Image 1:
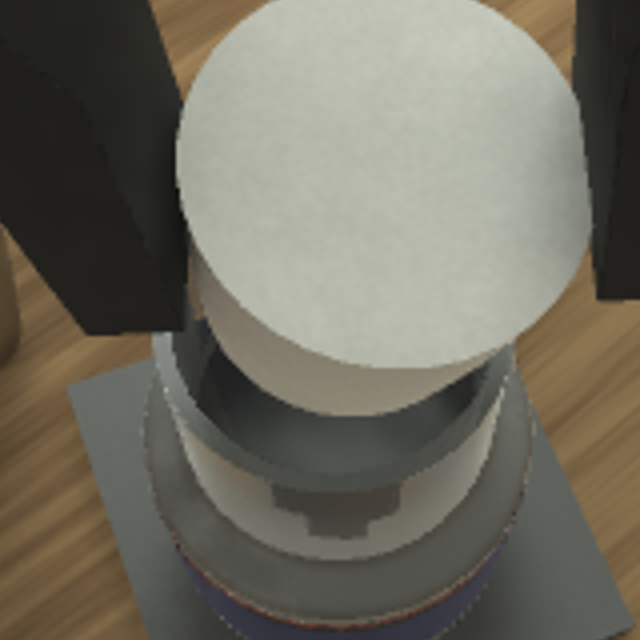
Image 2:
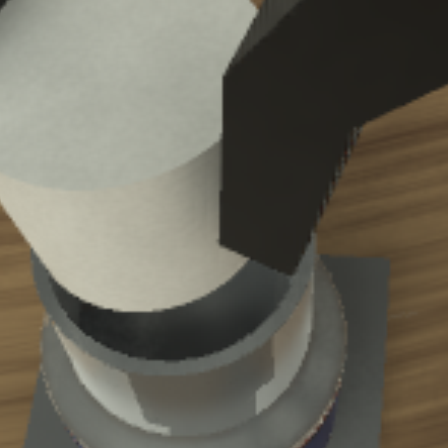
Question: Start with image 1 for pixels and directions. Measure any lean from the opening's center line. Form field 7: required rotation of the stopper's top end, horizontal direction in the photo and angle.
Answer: Left, 8°
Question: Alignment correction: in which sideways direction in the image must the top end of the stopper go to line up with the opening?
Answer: Left
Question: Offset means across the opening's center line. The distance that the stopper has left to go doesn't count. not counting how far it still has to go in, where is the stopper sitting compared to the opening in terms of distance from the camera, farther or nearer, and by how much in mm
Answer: farther, 1 mm
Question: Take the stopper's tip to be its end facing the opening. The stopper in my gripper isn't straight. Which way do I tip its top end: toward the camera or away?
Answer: Away from the camera.
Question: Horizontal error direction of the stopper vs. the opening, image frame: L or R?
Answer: R
